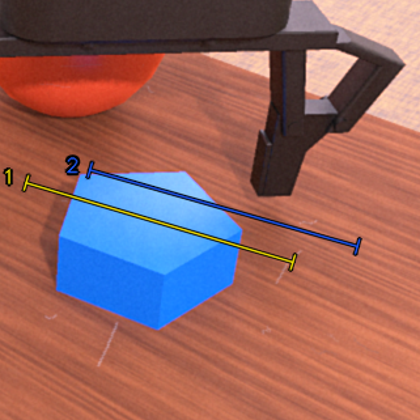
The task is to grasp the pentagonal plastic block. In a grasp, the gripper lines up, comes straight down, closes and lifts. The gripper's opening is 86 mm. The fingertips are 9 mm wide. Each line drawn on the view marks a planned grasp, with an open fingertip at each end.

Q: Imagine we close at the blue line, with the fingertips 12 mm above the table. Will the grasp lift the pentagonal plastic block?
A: No.
